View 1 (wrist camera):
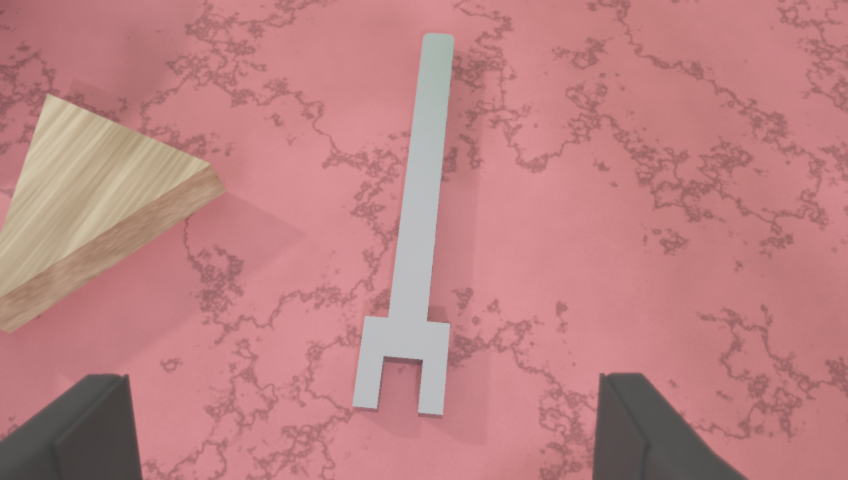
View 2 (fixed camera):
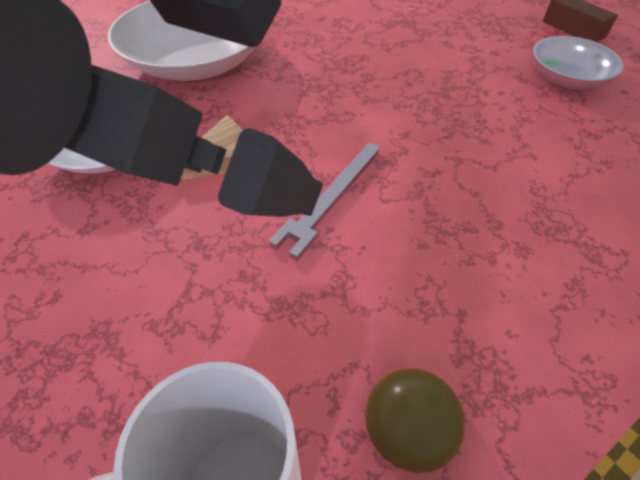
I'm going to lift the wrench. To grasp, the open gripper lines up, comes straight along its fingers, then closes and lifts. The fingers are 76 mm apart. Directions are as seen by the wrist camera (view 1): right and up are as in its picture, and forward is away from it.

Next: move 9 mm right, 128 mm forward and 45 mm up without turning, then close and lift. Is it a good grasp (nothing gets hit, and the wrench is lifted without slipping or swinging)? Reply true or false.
true
